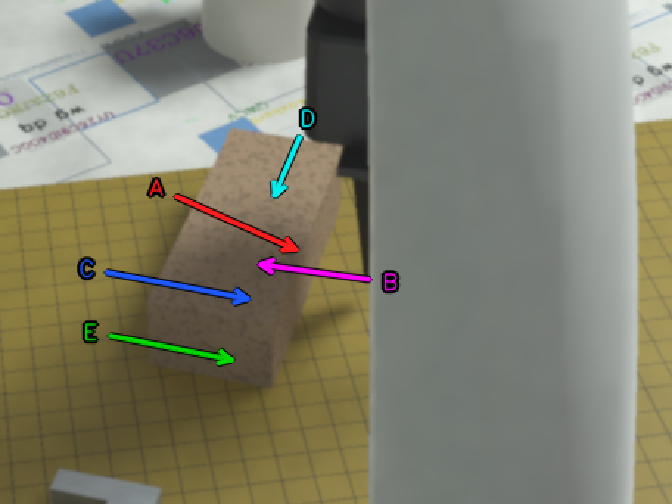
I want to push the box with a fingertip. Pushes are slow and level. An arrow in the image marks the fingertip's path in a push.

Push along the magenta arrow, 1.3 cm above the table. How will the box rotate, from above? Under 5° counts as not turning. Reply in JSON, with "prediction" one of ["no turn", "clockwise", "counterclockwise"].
{"prediction": "no turn"}
